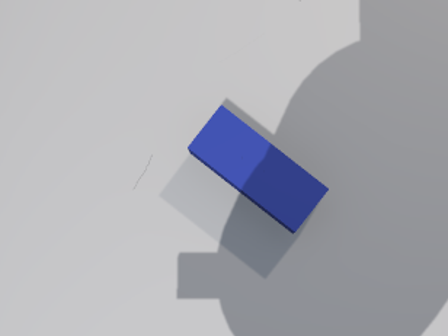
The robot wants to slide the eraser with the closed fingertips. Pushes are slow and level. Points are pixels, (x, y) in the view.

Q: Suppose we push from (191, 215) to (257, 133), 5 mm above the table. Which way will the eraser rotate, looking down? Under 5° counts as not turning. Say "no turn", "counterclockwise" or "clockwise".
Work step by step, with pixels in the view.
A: In the view, it goes mostly up.
The center of mass is at (257, 170).
The push's line passes left of the center of mass.
Pushing up, left of the center of mass, turns it clockwise.
Answer: clockwise
